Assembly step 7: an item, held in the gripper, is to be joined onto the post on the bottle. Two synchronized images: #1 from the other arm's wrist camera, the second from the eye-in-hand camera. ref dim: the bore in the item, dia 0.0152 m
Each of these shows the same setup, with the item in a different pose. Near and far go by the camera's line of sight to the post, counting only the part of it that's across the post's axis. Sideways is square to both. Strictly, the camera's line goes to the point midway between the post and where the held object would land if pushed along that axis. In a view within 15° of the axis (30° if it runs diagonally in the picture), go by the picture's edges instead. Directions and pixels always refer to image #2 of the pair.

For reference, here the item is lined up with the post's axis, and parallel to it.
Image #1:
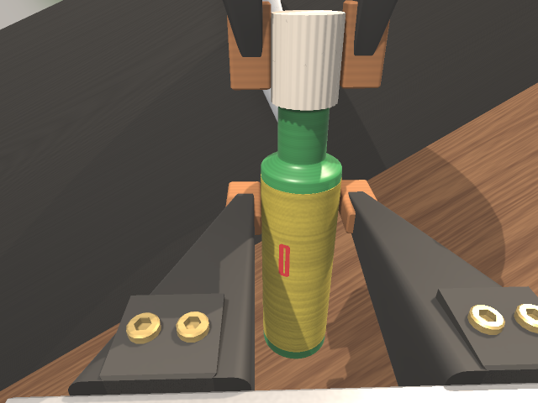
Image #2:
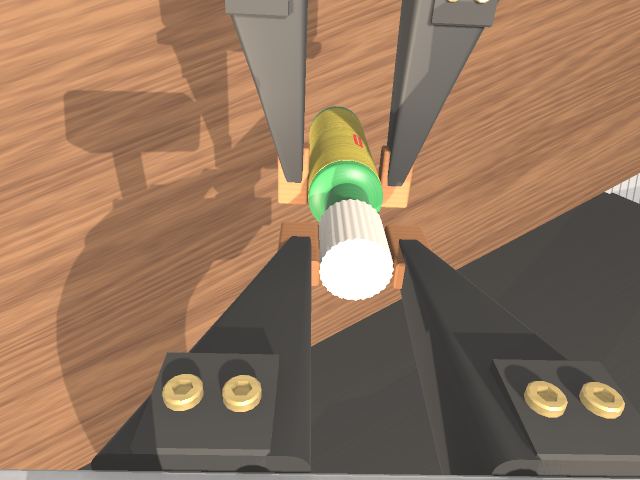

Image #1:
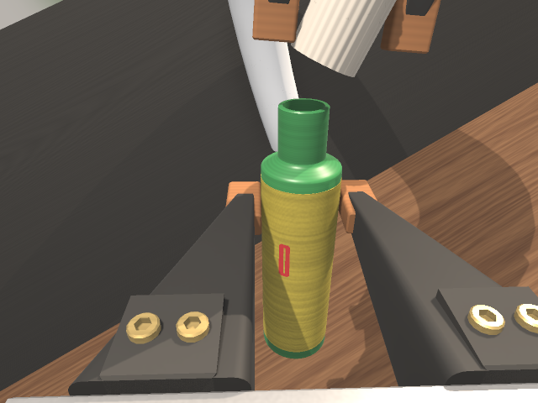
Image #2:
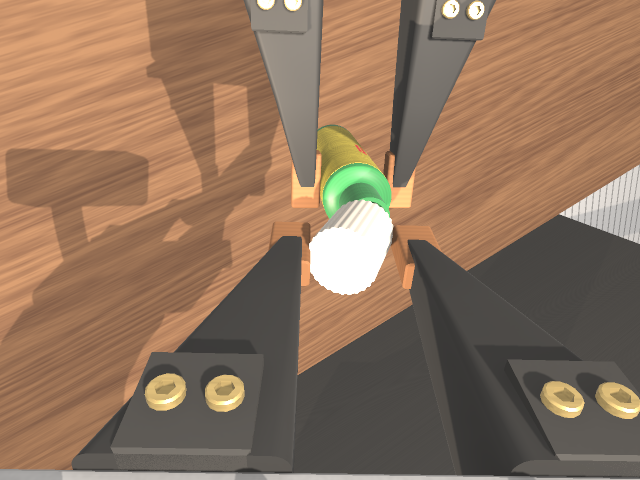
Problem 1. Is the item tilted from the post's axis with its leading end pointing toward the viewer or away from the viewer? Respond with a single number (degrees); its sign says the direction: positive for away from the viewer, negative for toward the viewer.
+13
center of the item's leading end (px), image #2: (362, 230)
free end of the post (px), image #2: (368, 219)
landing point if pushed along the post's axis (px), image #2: (355, 214)
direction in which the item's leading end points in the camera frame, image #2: [0.32, -0.37, 0.87]

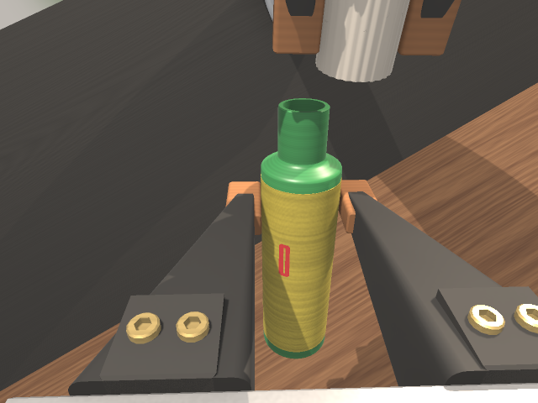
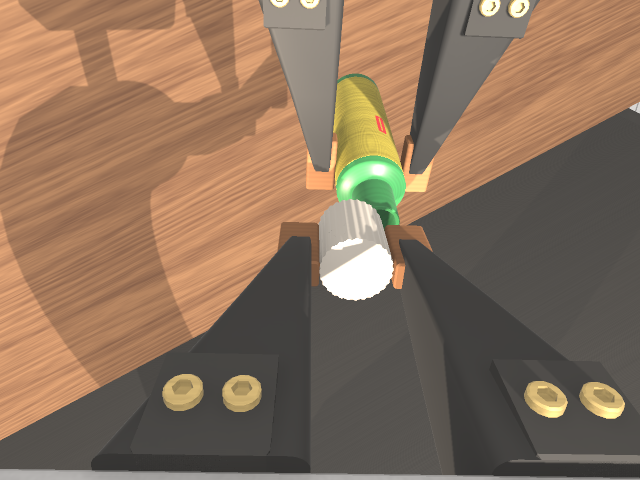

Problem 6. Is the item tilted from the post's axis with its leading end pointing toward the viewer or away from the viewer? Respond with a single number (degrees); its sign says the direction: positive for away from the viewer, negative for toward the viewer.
+12
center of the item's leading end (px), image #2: (350, 228)
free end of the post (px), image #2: (377, 223)
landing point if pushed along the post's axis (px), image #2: (347, 203)
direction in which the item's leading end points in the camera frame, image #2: [-0.01, -0.50, 0.87]

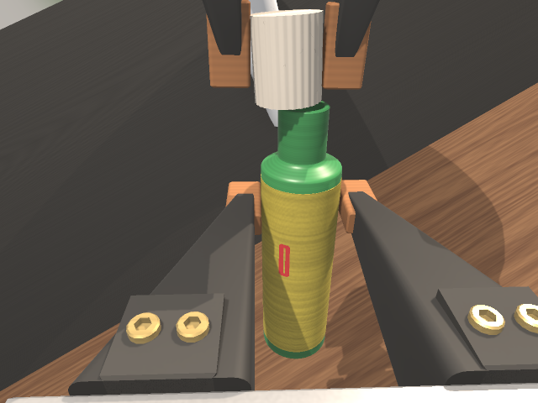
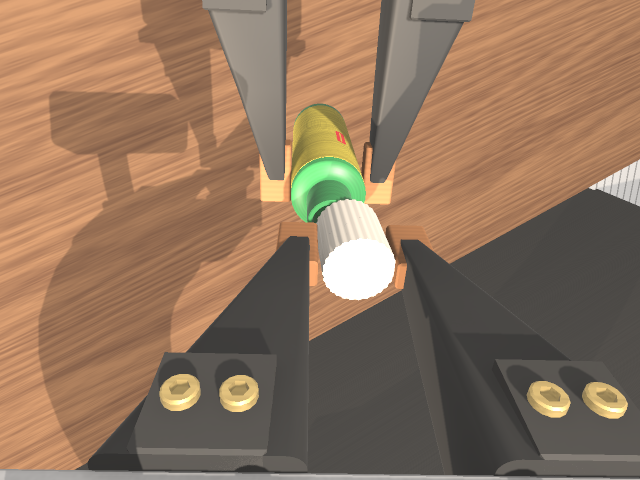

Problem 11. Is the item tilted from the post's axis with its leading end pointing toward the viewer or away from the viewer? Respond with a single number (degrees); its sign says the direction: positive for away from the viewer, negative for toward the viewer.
-1
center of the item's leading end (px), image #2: (346, 227)
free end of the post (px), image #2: (332, 222)
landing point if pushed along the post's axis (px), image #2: (346, 226)
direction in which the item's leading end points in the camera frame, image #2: [-0.09, -0.50, 0.86]

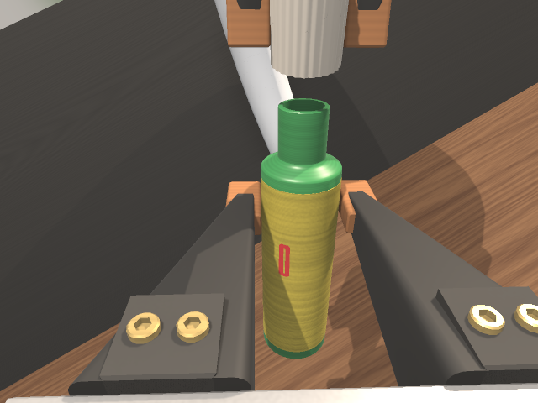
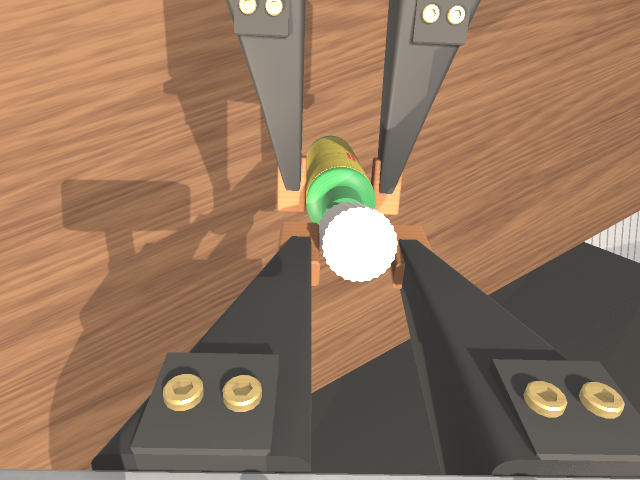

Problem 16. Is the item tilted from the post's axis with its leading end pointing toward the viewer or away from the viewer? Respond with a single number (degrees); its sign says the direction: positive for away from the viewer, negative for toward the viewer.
+12
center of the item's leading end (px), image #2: (348, 233)
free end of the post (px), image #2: (345, 220)
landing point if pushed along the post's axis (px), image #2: (345, 220)
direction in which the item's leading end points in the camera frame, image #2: [-0.06, -0.14, 0.99]
